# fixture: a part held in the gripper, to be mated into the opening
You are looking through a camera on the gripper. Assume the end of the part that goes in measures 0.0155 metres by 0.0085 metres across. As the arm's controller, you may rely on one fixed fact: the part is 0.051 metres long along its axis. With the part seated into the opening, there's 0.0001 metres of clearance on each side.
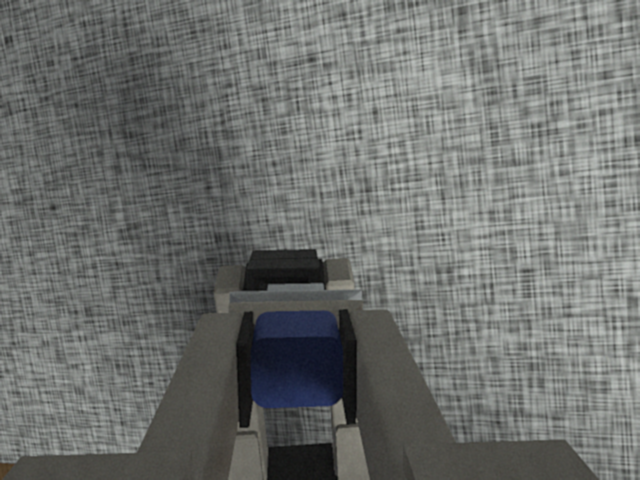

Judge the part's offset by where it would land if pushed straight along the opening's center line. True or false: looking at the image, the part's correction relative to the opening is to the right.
False
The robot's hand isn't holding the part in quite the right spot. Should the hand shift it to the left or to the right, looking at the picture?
It should shift it to the left.
